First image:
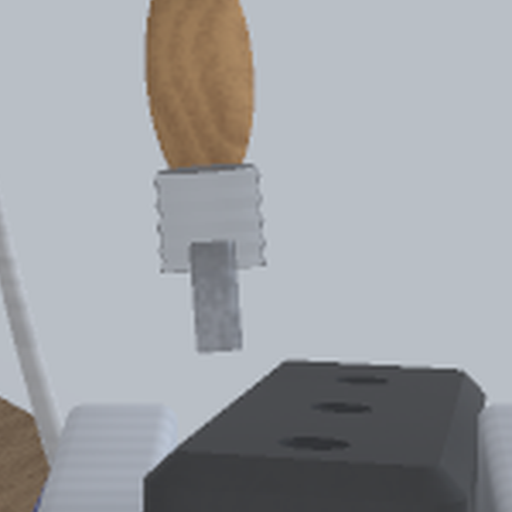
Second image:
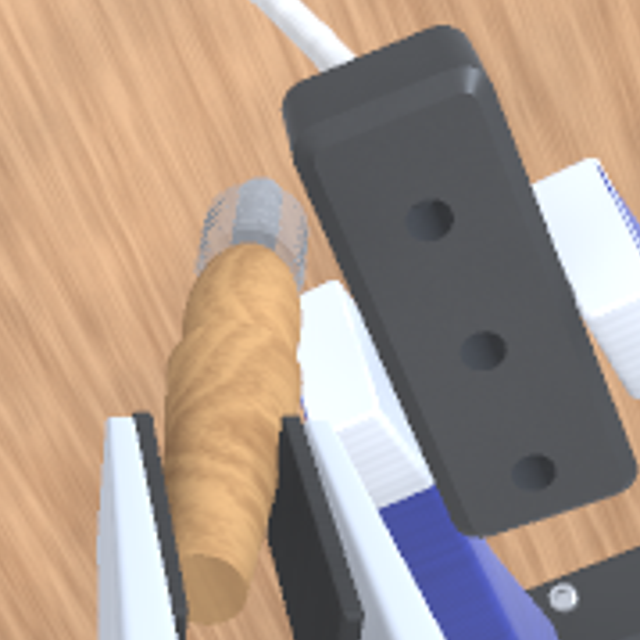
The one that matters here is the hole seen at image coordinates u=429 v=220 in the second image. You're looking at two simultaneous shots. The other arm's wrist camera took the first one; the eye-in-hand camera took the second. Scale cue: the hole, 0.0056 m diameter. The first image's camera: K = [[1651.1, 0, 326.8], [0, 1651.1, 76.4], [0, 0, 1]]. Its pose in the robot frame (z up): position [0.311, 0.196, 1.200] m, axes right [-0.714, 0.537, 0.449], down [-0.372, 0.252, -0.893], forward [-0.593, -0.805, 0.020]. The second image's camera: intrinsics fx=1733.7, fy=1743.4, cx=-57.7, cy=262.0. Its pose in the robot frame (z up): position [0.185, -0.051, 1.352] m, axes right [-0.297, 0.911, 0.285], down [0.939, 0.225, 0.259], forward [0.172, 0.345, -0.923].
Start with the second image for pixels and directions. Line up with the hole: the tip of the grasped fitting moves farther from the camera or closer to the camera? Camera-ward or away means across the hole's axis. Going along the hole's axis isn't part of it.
farther
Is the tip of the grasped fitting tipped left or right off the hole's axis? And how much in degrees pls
right, 7.8°
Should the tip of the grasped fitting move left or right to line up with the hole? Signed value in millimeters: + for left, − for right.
-18.0
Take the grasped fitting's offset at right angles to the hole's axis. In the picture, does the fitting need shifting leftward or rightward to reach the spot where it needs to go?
It needs shifting rightward.
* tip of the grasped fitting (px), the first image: [219, 351]
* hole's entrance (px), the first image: [362, 380]
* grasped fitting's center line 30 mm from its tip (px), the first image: [200, 78]
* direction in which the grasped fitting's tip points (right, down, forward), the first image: [0.08, 0.99, -0.13]
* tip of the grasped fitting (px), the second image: [260, 195]
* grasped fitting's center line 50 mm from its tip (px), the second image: [227, 426]
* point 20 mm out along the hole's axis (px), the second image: [460, 303]
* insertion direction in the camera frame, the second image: [0.08, -0.47, 0.88]
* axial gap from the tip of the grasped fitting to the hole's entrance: 0.8 mm
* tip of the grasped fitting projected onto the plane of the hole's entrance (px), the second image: [260, 192]
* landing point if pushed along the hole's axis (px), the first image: [219, 358]
